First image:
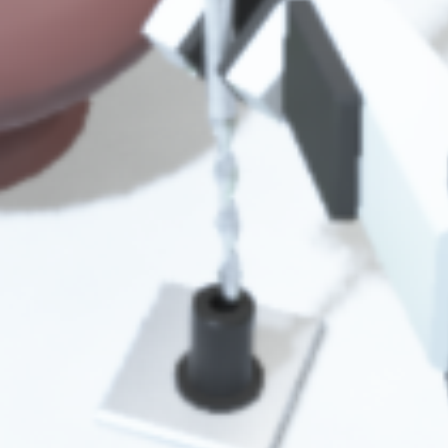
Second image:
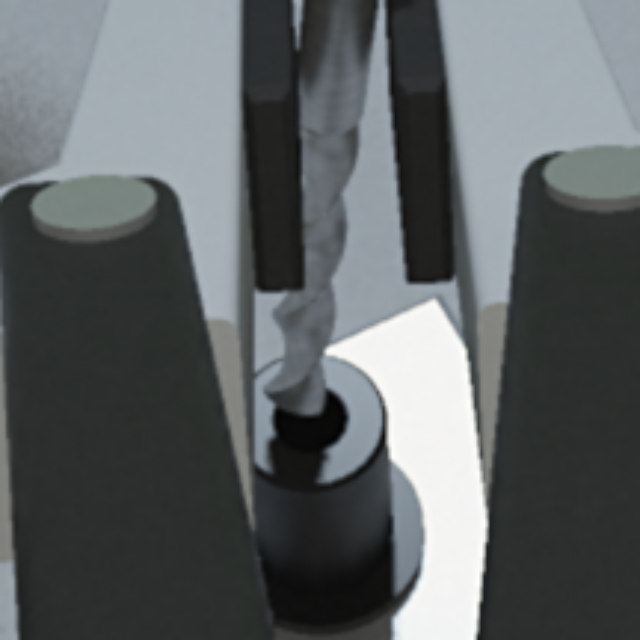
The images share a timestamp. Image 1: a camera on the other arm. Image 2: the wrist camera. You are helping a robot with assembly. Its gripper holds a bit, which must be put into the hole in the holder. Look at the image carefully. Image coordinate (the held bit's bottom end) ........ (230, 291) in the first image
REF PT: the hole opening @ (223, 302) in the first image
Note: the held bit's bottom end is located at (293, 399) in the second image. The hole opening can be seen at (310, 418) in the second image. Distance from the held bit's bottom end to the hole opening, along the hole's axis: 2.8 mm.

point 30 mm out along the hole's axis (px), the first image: (234, 142)
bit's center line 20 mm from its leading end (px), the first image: (225, 179)
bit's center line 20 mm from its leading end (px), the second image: (314, 221)
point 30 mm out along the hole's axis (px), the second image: (286, 148)
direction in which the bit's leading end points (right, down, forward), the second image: [-0.06, 0.50, 0.86]
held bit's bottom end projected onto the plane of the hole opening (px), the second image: (295, 421)
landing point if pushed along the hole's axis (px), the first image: (229, 305)

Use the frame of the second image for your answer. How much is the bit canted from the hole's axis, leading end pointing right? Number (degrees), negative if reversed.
-6

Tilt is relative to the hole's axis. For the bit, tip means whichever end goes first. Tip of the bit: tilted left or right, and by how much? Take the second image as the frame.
Left by 6°

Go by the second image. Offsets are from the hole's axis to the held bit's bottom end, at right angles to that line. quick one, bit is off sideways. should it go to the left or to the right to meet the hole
to the right

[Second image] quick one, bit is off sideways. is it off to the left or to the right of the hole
to the left

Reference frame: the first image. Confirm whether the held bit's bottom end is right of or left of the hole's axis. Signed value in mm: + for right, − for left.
1

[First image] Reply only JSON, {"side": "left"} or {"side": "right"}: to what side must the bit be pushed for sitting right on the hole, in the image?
{"side": "left"}
